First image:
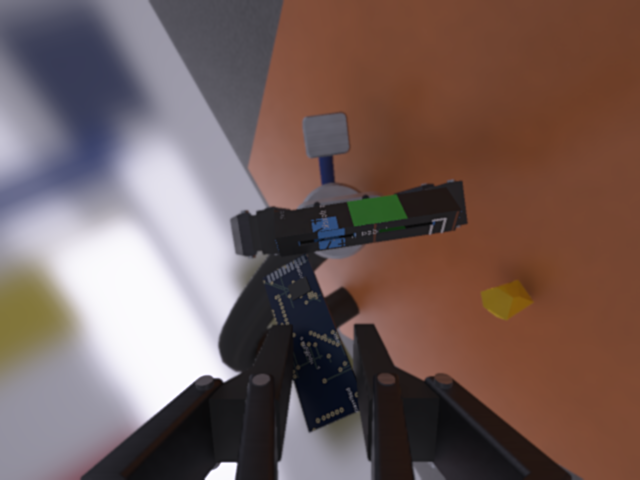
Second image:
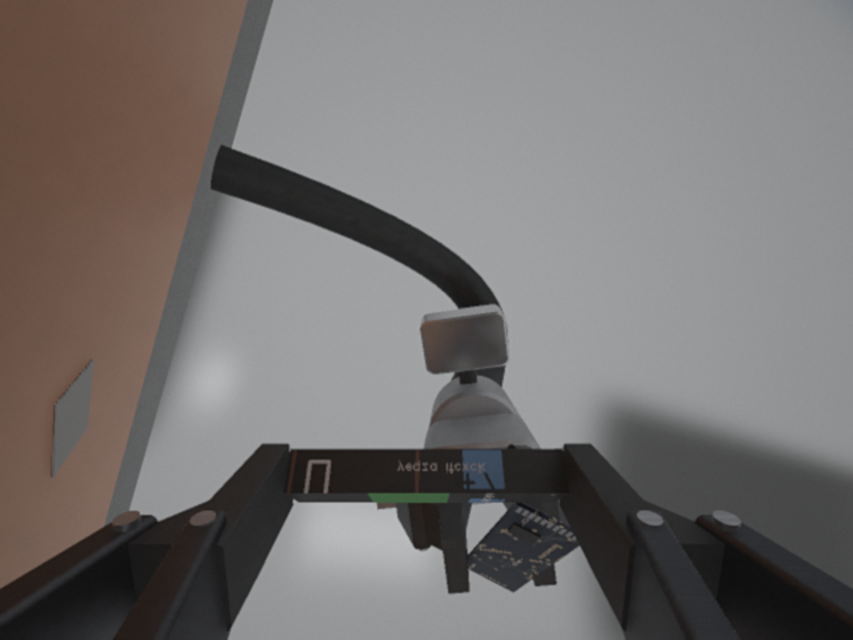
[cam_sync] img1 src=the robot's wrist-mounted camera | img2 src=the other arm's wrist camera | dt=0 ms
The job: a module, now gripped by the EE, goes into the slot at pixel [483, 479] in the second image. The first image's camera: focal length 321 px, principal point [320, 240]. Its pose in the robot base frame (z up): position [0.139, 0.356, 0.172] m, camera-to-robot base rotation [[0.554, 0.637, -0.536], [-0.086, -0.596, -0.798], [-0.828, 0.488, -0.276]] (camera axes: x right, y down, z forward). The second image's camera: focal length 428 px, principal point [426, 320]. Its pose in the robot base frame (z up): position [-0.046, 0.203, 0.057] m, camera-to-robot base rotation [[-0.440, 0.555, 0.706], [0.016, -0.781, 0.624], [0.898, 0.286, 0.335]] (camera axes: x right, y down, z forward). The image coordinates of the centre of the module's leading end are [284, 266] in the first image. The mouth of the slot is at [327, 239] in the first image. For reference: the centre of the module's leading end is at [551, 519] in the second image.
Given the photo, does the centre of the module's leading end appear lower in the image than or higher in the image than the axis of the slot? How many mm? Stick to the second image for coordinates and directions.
Lower, 11.0 mm
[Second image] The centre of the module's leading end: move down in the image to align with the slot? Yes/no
No
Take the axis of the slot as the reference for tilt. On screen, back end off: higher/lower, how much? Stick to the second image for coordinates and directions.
Lower, 13°
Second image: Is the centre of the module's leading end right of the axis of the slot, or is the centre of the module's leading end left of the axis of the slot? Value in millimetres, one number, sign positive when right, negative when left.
19.9
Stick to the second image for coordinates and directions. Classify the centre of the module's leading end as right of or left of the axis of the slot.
Right
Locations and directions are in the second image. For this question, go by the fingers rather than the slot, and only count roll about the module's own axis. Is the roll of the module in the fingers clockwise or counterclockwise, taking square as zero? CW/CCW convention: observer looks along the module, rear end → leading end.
Counterclockwise
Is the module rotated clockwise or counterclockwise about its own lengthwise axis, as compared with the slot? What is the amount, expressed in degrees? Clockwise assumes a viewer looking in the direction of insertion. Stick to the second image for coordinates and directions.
Counterclockwise, 23°
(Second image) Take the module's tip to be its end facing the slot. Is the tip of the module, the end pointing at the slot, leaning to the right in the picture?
Yes
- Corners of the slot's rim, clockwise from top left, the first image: [299, 242], [354, 233], [354, 237], [300, 245]
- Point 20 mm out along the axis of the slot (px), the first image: [334, 277]
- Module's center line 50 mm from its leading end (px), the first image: [324, 381]
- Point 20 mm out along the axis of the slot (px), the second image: [476, 491]
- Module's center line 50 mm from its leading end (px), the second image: [497, 567]
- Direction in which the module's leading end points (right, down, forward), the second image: [0.21, -0.69, -0.69]
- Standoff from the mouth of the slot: 1.5 mm
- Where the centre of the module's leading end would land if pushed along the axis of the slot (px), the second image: [553, 518]
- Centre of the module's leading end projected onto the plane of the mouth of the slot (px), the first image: [284, 263]
